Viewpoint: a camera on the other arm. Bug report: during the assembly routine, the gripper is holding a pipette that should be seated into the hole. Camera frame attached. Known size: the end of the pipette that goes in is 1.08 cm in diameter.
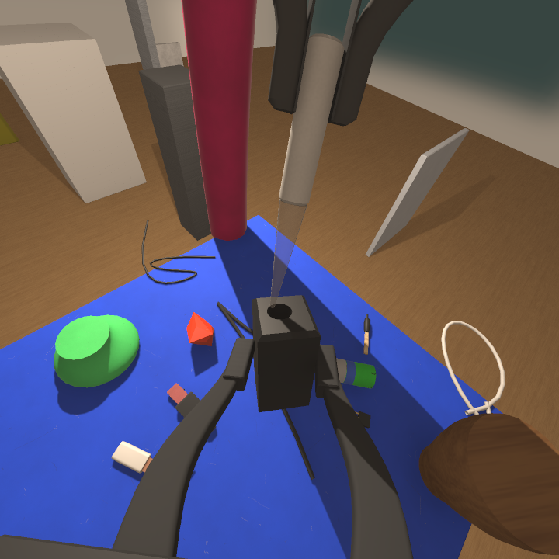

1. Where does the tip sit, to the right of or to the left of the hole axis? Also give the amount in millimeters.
3.5 mm left

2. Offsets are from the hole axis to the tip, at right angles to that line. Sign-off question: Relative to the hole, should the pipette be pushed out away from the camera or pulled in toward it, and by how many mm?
In toward the camera, 2.7 mm

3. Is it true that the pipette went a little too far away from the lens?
Yes

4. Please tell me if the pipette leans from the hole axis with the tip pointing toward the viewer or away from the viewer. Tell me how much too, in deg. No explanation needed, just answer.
5 degrees toward

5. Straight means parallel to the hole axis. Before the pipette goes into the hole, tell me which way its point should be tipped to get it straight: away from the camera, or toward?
Away

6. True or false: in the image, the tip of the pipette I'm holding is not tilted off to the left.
False
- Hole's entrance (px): [279, 311]
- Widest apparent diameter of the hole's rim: 25 px
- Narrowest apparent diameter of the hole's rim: 16 px
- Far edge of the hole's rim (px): [279, 303]
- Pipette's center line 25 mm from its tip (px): [282, 257]
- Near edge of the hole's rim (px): [279, 319]
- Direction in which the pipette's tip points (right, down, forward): [-0.19, 0.86, 0.47]
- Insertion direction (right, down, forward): [-0.04, 0.83, 0.55]

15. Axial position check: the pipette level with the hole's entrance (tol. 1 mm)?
Yes
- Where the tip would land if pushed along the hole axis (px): [272, 307]
